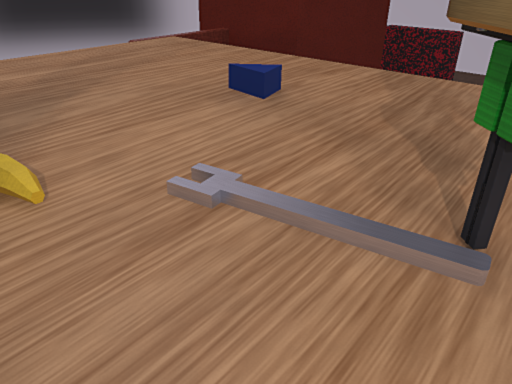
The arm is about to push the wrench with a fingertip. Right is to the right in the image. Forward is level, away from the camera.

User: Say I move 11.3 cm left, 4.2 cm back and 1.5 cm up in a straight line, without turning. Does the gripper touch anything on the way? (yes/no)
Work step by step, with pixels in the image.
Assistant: Path of the gripper's tip: [473, 243] to [289, 265]
Height above the table: 0.4 cm to 1.9 cm
After 1.3 cm, a finger hits the wrench at [456, 251].
Answer: yes
